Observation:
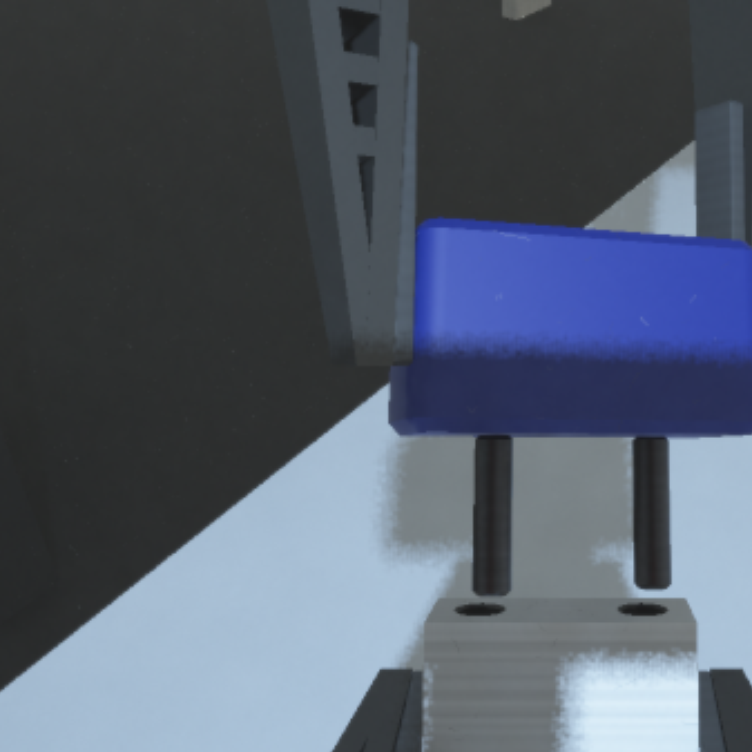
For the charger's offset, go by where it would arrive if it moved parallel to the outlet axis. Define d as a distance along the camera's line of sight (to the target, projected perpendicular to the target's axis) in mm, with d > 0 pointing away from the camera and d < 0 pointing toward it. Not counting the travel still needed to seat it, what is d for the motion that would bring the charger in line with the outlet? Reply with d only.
4.8
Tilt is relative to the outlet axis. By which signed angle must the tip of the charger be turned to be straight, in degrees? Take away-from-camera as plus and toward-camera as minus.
+6°
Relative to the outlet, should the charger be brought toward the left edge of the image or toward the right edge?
It should be brought toward the left edge.
